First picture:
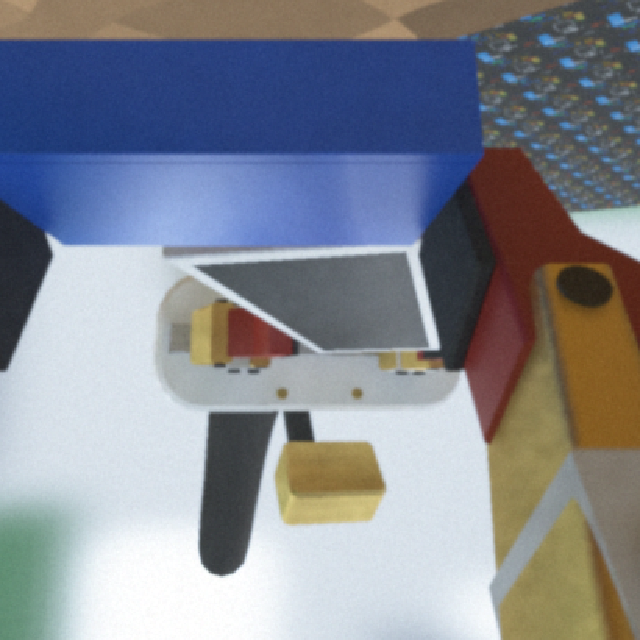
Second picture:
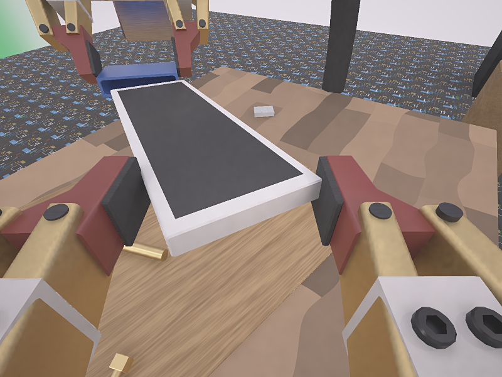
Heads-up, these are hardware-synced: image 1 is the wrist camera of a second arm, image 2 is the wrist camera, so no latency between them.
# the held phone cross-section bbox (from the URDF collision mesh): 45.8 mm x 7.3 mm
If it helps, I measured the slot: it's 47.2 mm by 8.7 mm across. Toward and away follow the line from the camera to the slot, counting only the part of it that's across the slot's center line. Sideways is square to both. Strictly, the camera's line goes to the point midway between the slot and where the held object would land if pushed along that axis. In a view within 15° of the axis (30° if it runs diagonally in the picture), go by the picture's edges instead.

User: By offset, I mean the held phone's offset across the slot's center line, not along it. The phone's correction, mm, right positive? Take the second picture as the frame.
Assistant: -6 mm

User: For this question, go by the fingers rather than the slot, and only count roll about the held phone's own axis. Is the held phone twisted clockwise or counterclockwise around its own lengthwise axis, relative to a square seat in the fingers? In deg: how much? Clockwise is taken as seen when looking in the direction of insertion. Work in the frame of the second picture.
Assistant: Counterclockwise, 1°

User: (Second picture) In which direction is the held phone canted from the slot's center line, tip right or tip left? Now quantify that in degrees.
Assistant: Left, 12°

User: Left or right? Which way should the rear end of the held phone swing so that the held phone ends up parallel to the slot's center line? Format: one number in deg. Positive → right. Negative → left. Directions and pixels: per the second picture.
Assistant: -12

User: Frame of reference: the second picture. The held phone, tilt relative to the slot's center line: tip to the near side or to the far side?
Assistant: Far side
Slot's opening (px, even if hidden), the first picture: (238, 206)
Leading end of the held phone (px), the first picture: (287, 230)
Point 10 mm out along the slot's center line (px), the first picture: (243, 225)
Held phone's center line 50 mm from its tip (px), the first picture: (337, 292)
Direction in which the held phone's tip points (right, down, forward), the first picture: [-0.25, -0.27, -0.93]
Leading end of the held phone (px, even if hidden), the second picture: (150, 90)
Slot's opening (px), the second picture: (140, 85)
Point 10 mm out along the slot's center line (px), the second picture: (139, 89)
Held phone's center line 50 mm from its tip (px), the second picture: (170, 114)
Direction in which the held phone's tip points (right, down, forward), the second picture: [-0.49, -0.53, 0.69]
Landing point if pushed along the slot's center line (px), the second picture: (151, 84)
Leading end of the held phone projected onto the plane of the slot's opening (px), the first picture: (287, 205)
